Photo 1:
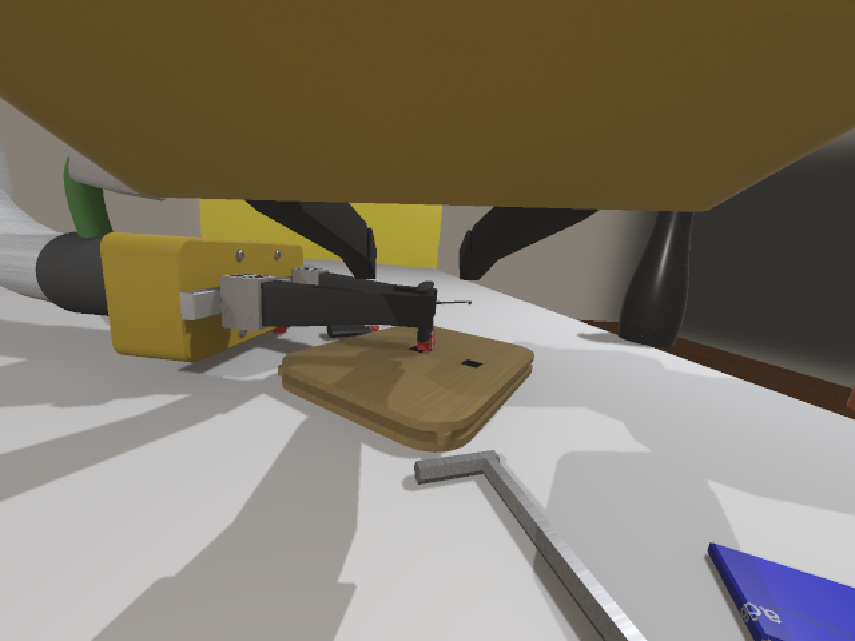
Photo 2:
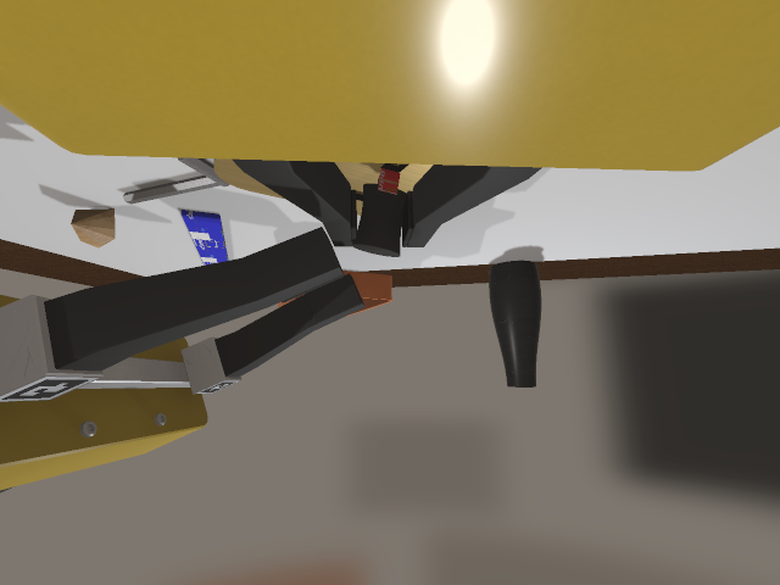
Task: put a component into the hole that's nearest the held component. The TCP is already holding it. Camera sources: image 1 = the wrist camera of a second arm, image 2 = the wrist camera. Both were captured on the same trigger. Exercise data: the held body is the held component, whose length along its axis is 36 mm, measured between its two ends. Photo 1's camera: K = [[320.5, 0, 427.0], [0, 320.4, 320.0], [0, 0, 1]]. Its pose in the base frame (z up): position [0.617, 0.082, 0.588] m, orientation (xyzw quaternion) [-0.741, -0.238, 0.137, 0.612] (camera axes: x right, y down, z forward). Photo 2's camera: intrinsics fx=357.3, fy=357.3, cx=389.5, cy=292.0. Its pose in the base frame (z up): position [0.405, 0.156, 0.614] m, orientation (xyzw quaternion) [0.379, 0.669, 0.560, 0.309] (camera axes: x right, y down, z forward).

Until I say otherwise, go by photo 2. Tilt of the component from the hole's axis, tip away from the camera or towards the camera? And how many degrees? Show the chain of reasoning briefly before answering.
If it were straight, the component would be seen about 61° from end-on
It's seen about 56° from end-on
Its tail end leans 61 - 56 = 5° towards the camera, so its tip points away from the camera
So: Away, 5 degrees
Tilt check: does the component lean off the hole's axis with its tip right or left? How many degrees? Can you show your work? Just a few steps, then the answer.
Tip at (389, 175)
30 mm back along its center line: (378, 237)
If it were straight, that would be at (389, 240)
The difference has a component of 10.9 px left
At about 2.37 px/mm, that's 10.9 / 2.37 = 4.6 mm
Its tail end leans asin(4.6 / 30) = 9° that way, so its tip points right
So: Right, 9 degrees
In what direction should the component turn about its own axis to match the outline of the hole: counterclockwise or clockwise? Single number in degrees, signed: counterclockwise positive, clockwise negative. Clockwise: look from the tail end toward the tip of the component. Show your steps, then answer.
Across its tip, its midline runs from (380, 173) to (397, 177)
Matched to the hole, that would run from (381, 171) to (396, 179)
So it's rolled about 19° counterclockwise
So: -19
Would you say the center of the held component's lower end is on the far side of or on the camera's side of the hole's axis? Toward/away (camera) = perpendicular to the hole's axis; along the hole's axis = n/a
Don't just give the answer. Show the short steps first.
Photo 2: tip at (389, 175), hole at (394, 165)
Photo 1: tip at (426, 347), hole at (418, 348)
Let g be the gap along the axis, d the offset away from photo 2's camera, and s the offset to the right in photo 2
s ≈ -2.6 mm
In photo 2 it looks 4.0 mm out along the axis: 0.87 g + 0.5 d = 4.0
In photo 1 it looks 4.2 mm across the axis (right is positive): 1.0 d - 0.01 s = 4.2
Solving: g = 2.2 mm, d = 4.2 mm
So: Far side
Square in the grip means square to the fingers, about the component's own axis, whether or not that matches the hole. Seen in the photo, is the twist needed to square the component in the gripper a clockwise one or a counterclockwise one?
It's a counterclockwise twist.
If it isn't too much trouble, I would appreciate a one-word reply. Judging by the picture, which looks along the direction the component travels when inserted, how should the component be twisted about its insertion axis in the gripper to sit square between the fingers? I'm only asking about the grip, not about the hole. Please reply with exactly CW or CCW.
CCW
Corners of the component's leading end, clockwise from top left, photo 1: (421, 343), (434, 344), (431, 350), (417, 349)
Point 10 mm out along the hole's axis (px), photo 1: (420, 332)
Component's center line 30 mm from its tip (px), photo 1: (425, 296)
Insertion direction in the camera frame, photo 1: [-0.09, 0.97, 0.21]
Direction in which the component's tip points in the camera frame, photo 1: [0.01, 0.93, 0.36]
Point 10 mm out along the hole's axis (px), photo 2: (395, 187)
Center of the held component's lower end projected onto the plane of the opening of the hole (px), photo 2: (389, 171)
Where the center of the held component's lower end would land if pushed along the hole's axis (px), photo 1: (425, 350)
